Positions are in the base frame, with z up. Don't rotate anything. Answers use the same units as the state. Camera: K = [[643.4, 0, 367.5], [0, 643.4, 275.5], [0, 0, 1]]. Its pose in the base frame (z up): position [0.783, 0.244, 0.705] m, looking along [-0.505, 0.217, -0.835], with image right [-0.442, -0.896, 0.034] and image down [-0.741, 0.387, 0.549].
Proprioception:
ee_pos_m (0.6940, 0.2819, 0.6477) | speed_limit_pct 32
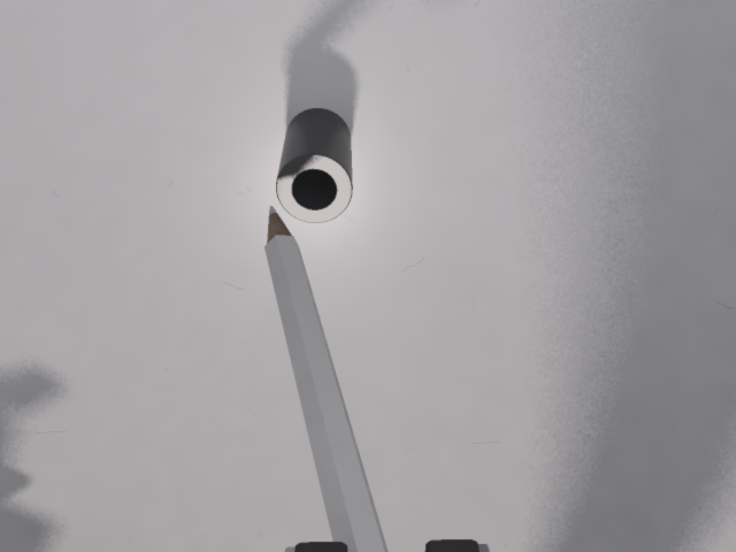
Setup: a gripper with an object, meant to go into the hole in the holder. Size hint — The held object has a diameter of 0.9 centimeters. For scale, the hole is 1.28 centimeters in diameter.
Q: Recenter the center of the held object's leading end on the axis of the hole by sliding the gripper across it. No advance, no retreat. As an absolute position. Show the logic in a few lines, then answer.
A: Now at (0.6940, 0.2819, 0.6477)
Move by (-0.0044, -0.0104, 0.0000)
x: 0.6940 - 0.0044 = 0.6896
y: 0.2819 - 0.0104 = 0.2715
z: 0.6477 + 0.0000 = 0.6477
Answer: (0.6896, 0.2715, 0.6477)

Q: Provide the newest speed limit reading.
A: 32%

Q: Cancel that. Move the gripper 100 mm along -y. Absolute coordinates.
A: (0.6940, 0.1819, 0.6477)
